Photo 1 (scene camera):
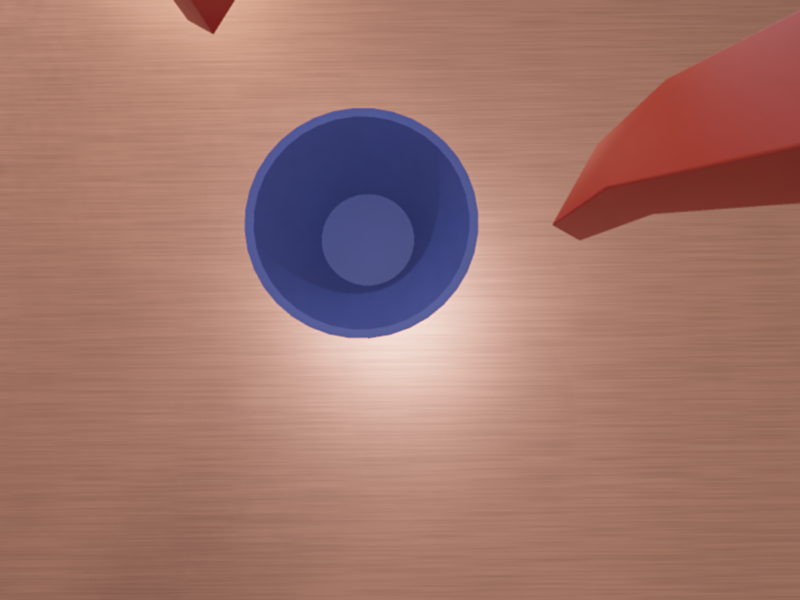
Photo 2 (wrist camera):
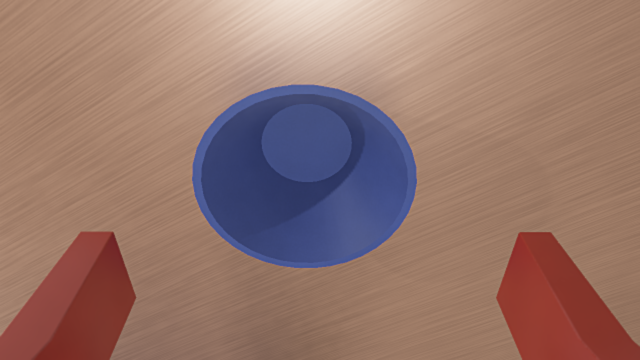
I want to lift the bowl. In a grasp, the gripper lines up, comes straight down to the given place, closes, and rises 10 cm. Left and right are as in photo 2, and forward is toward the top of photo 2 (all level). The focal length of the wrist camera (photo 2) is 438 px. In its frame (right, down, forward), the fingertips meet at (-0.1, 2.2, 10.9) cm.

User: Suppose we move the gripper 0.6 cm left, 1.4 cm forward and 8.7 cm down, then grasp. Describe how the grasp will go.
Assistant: It slips out as the fingers close.

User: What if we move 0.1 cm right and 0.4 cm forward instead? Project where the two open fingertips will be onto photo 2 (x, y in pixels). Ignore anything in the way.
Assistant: (126, 256) and (514, 257)

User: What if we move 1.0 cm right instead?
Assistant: (166, 266) and (546, 267)

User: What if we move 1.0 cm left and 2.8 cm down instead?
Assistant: (126, 198) and (441, 199)

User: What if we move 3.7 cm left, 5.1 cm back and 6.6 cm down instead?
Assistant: (125, 240) and (342, 240)
